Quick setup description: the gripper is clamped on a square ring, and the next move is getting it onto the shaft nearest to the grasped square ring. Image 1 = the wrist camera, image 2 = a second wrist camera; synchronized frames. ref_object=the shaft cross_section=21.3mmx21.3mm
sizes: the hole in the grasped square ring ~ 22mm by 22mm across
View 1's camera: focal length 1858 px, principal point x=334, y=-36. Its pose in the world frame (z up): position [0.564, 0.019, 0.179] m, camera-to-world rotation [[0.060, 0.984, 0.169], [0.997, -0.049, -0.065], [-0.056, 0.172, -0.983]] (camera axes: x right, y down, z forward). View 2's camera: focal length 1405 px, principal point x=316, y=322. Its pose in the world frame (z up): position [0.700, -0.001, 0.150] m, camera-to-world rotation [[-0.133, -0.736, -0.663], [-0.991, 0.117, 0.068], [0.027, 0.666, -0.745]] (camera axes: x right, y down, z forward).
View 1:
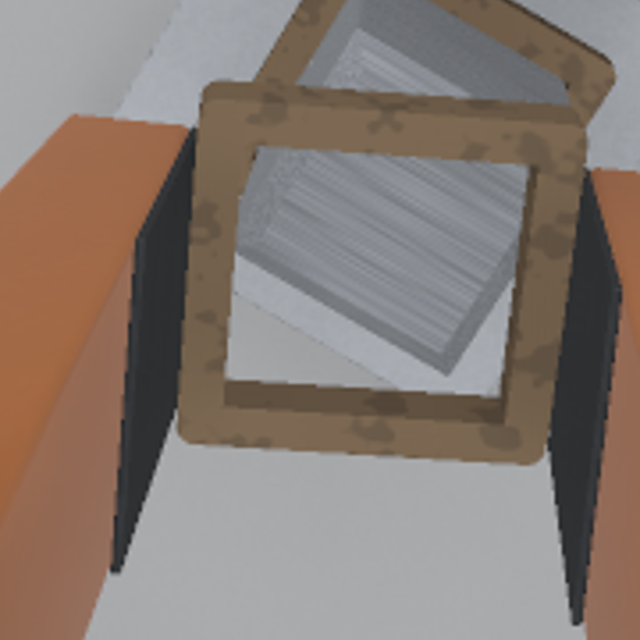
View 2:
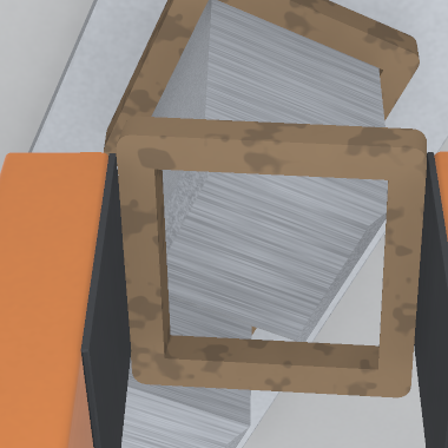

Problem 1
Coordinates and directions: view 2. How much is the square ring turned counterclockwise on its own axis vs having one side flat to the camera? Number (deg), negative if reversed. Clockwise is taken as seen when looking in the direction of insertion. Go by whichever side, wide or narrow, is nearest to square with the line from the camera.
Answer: +8.0
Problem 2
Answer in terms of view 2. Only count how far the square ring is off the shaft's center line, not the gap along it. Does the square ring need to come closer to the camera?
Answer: No.
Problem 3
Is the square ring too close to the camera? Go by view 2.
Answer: Yes.
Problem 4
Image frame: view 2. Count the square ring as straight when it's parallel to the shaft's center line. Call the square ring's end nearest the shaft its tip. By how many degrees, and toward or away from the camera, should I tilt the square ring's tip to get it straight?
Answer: 7.2 degrees, toward the camera.
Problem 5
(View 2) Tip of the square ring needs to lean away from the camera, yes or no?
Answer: No
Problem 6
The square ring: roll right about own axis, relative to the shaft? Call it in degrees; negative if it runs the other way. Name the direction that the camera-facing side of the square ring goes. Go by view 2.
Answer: -25.4
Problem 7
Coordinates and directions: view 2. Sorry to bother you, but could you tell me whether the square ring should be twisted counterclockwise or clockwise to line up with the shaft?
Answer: Clockwise
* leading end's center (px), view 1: x=375, y=263
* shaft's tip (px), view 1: x=403, y=212
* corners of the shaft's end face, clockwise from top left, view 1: x=365, y=67, x=553, y=177, x=440, y=354, x=255, y=246
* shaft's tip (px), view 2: x=257, y=257
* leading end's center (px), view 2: x=274, y=251
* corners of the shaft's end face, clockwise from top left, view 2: x=214, y=166, x=369, y=225, x=296, y=338, x=148, y=287
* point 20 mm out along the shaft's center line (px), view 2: x=256, y=392
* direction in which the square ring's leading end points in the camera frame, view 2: [0.06, -0.57, 0.82]
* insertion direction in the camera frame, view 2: [-0.03, -0.67, 0.75]
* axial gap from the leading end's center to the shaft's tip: 3.2 mm
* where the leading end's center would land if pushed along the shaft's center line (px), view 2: x=274, y=231
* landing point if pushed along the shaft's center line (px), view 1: x=376, y=250
